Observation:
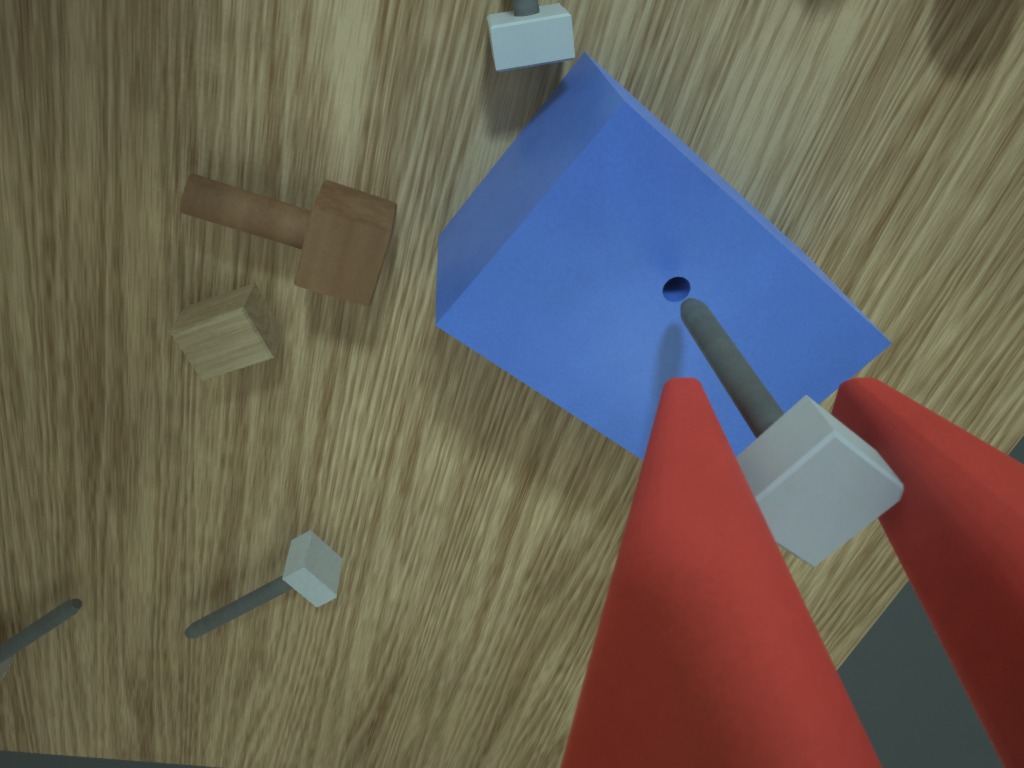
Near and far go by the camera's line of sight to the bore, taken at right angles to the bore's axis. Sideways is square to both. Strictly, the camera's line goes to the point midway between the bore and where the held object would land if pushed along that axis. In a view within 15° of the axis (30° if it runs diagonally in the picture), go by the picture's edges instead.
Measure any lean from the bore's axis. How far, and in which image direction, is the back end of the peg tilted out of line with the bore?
2° to the right
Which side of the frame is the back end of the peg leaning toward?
Right
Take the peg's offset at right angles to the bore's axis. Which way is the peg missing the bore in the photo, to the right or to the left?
It's missing it to the right.
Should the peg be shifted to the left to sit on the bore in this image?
Yes
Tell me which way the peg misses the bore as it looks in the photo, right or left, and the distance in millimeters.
Right, 1 millimeter
